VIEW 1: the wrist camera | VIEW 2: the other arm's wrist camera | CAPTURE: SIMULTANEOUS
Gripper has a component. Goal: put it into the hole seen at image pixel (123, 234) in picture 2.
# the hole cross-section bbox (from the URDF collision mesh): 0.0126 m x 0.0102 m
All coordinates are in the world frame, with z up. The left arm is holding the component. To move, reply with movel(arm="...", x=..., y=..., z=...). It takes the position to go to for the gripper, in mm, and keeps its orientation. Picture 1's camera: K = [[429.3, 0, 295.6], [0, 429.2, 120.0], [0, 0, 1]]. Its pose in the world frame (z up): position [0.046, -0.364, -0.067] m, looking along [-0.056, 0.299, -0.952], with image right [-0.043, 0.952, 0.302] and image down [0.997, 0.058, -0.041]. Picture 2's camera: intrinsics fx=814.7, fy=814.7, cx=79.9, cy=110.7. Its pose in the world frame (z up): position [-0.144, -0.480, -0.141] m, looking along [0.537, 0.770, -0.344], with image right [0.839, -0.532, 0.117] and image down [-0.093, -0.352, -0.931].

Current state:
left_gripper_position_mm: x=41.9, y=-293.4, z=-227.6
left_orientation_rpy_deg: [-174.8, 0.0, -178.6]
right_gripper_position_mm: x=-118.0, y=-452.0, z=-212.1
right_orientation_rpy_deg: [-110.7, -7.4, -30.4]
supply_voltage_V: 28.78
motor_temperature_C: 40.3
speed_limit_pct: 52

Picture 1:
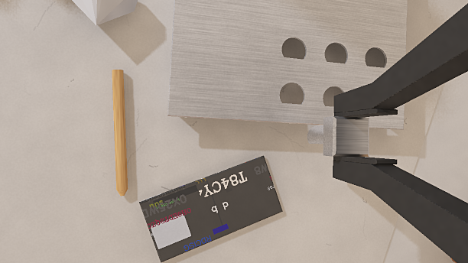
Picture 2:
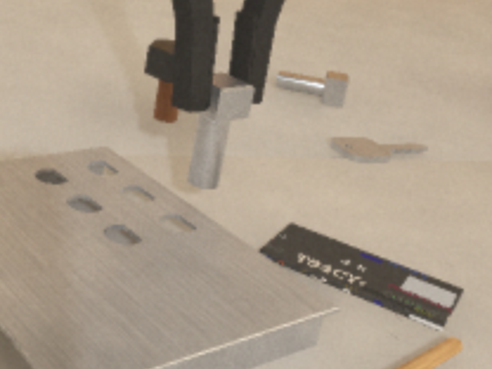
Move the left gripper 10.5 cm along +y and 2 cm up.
movel(arm="left", x=41.9, y=-188.4, z=-207.6)
